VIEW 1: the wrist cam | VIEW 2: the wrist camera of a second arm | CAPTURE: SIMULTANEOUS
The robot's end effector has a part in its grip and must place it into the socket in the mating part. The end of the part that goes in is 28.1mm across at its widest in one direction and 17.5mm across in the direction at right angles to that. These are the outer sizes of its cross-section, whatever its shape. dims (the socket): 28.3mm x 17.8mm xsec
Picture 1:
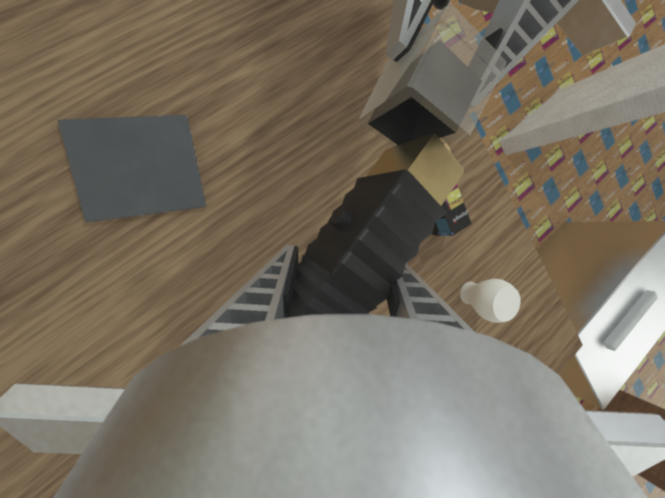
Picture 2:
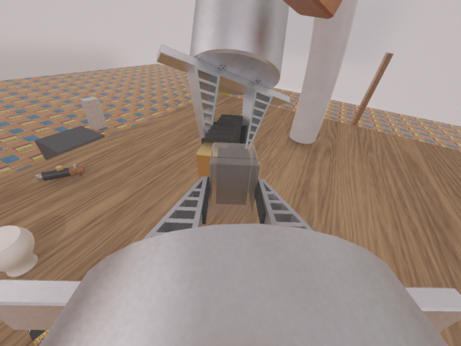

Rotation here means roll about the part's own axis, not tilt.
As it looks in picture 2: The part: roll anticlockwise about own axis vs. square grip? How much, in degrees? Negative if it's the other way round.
24
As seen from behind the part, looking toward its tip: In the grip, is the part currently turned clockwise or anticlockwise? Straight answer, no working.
Clockwise
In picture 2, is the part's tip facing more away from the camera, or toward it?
Toward
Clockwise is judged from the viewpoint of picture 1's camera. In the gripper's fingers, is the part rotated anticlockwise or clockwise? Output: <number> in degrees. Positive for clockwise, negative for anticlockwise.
24
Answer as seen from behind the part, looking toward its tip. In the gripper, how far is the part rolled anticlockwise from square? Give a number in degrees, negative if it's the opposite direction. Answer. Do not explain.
-24
